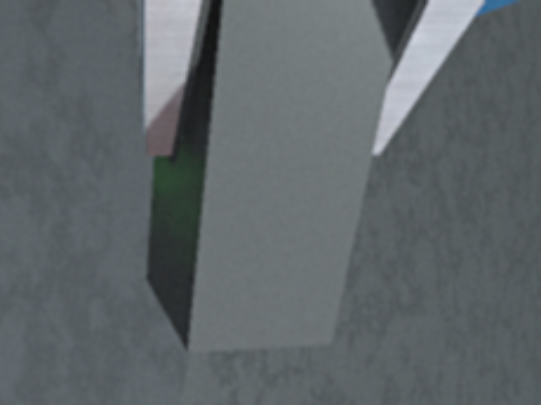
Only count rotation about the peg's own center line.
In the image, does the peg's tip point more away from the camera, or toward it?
Away
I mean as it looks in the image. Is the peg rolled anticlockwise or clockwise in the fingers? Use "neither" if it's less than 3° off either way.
Anticlockwise
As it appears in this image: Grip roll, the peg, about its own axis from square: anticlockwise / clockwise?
Anticlockwise
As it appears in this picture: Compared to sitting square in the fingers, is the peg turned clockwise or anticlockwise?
Anticlockwise
